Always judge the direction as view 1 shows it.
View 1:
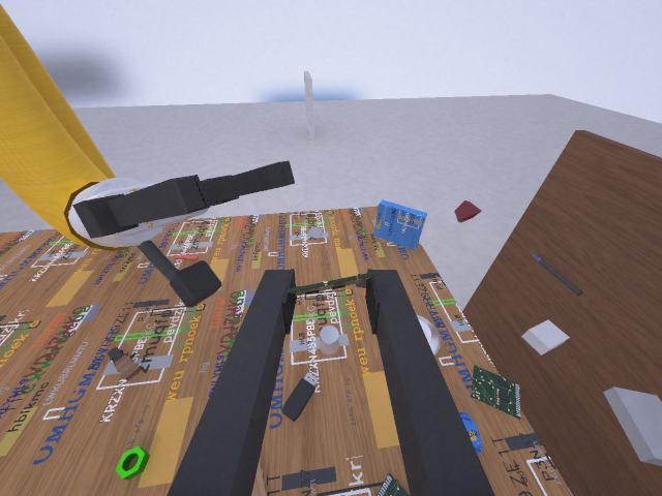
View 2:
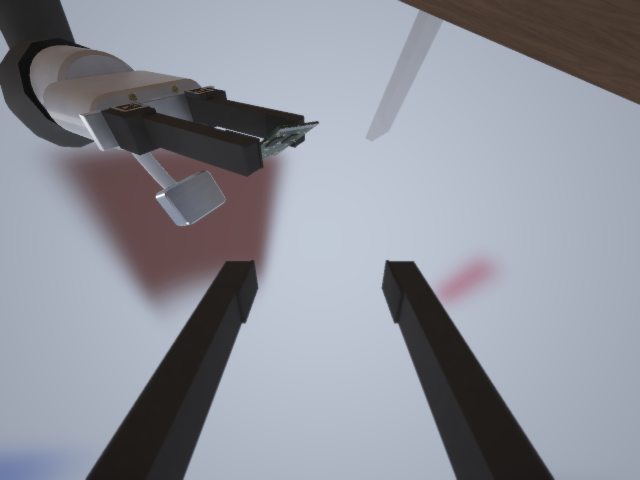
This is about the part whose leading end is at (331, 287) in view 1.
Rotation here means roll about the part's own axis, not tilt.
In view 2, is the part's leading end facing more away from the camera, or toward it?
Toward

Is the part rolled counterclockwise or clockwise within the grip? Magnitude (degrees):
11° counterclockwise
